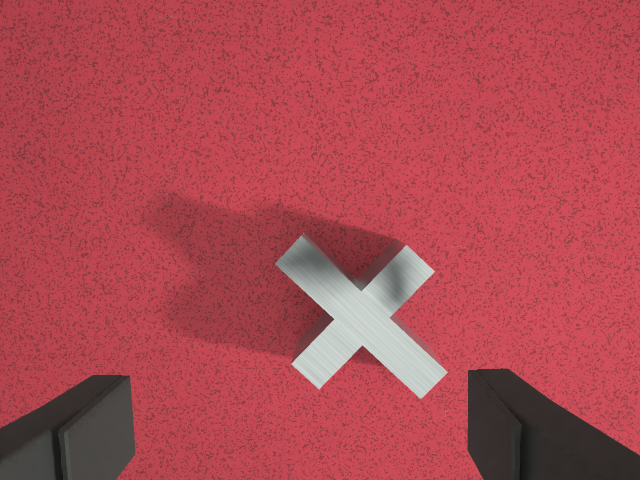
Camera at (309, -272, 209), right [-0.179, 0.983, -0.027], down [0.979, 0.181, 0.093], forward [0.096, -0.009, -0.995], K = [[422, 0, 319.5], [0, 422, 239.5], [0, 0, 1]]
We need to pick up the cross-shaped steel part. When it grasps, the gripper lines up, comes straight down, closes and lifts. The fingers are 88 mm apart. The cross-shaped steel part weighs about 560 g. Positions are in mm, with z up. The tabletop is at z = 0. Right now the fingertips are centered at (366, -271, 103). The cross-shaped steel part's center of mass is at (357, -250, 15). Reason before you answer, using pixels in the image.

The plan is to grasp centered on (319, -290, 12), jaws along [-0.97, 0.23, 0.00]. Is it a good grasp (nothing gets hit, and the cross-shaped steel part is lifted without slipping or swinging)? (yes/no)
Open fingertips: (254, 299) and (328, 126)
Their height above the table: 12 mm
Way in: clear.
The fingers overlap it by 17 mm from their tips.
They meet a corner or a slope.
That's too steep for friction to hold.
Answer: no
